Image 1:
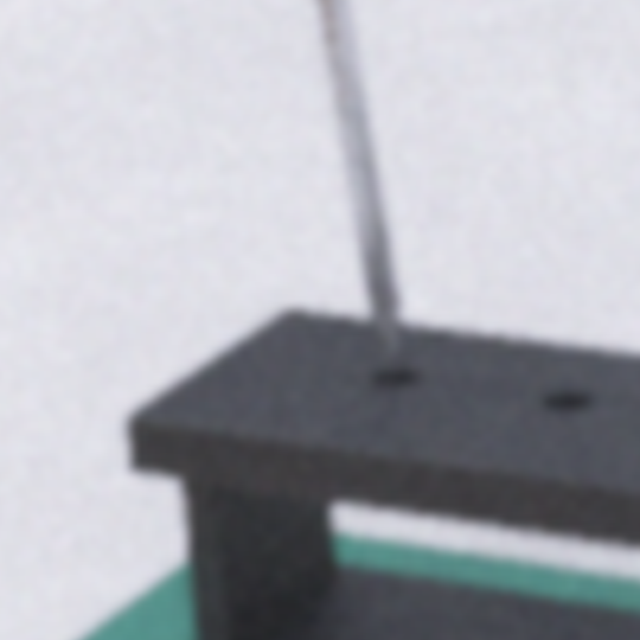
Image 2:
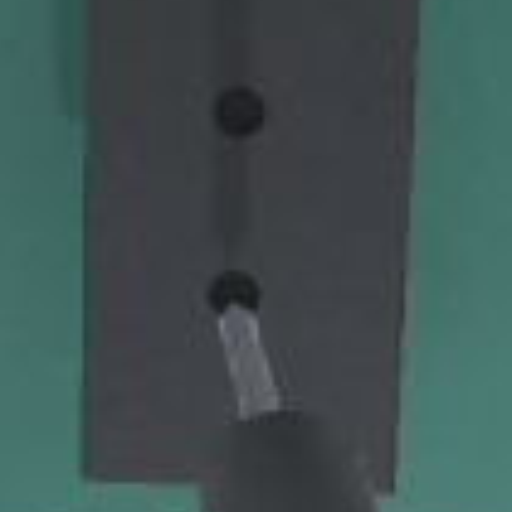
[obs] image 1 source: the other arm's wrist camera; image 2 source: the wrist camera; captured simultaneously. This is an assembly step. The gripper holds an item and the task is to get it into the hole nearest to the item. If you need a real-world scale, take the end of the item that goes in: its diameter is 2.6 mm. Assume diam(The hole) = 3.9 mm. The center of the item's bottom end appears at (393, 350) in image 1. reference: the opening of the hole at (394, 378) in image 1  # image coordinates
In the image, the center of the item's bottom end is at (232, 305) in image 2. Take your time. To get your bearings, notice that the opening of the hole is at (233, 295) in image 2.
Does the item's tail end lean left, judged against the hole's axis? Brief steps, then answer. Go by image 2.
Tip at (232, 305)
30 mm back along its center line: (276, 469)
If it were straight, that would be at (213, 457)
The difference has a component of 64.3 px right
At about 15.26 px/mm, that's 64.3 / 15.26 = 4.2 mm
Its tail end leans asin(4.2 / 30) = 8° that way, so its tip points left
=> No
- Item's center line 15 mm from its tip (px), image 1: (361, 168)
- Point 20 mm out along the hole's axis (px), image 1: (376, 120)
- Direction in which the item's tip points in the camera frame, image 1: [0.14, 0.86, 0.49]
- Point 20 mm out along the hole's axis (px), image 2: (222, 391)
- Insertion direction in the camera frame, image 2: [0.00, -0.39, 0.92]
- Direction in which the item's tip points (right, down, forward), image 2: [-0.14, -0.42, 0.90]
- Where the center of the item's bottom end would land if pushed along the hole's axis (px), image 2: (233, 295)
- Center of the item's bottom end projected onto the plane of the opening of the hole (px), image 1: (395, 377)

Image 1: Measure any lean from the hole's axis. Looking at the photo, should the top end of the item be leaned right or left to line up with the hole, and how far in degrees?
Right, 5°
